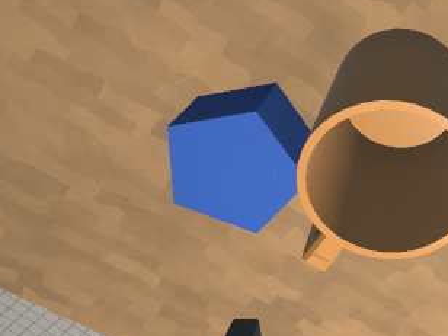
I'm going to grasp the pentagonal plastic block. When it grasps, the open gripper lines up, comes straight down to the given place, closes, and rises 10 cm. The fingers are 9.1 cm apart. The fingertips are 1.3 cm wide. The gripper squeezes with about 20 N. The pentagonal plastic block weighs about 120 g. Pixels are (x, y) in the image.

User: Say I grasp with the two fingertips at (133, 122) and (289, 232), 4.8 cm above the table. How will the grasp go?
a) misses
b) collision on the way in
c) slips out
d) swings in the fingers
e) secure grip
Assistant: a
